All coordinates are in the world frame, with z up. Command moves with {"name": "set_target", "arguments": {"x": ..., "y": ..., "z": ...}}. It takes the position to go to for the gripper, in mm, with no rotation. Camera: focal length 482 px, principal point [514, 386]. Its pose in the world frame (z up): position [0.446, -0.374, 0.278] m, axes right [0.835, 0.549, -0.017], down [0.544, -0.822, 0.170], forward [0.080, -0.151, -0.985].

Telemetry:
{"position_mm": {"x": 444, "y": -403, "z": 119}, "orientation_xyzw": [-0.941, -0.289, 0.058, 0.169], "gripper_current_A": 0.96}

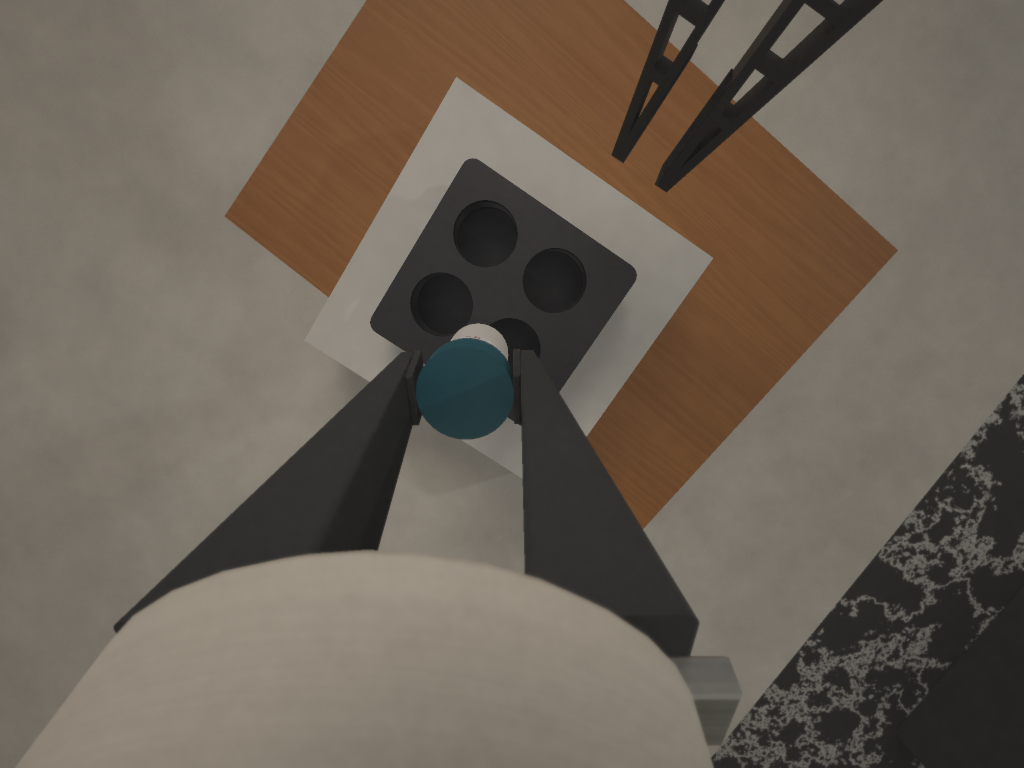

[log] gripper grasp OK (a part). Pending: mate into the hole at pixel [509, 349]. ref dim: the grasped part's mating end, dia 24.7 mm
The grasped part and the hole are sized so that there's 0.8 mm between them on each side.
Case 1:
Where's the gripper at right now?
{"x": 444, "y": -403, "z": 119}
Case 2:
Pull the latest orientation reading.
[-0.941, -0.289, 0.058, 0.169]
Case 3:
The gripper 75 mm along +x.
{"name": "set_target", "arguments": {"x": 519, "y": -403, "z": 119}}
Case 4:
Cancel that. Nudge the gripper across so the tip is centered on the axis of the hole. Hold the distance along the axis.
{"name": "set_target", "arguments": {"x": 454, "y": -395, "z": 119}}
